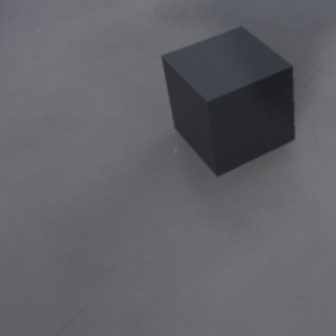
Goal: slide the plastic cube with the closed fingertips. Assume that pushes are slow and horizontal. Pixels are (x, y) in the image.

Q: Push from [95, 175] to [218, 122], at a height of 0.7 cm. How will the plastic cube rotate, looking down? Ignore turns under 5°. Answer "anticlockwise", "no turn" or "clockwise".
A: no turn
